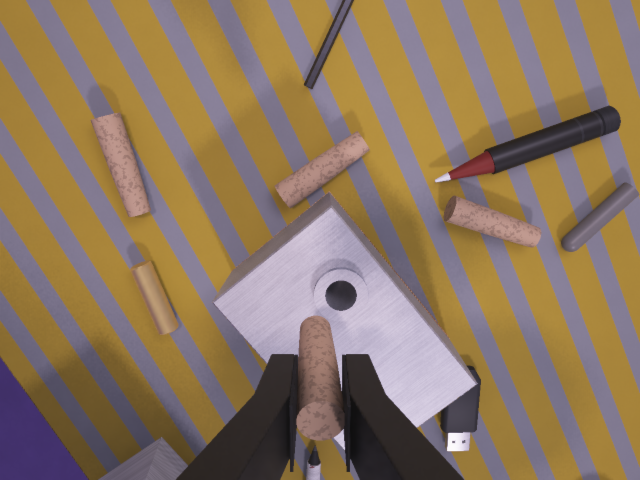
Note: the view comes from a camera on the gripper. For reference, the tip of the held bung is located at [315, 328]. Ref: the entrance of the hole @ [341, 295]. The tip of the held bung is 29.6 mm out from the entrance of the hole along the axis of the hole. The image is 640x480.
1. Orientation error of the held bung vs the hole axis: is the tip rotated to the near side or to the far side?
near side
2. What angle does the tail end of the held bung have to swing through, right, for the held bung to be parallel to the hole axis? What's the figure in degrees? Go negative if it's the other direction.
-2
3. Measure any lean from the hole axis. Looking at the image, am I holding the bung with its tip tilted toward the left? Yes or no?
Yes
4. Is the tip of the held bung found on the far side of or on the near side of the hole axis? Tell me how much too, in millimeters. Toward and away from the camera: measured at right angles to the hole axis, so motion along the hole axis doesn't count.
1.9 mm to the far side
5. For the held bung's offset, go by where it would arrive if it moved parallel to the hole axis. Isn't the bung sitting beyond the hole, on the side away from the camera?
Yes
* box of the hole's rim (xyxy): [325, 280, 356, 310]
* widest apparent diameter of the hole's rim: 32 px
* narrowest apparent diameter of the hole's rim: 30 px
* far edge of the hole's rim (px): [341, 310]
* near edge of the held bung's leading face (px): [314, 315]
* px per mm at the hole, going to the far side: 2.5
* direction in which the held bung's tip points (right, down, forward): [-0.04, -0.38, 0.92]
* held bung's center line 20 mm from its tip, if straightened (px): [314, 352]
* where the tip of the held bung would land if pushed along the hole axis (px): [315, 301]
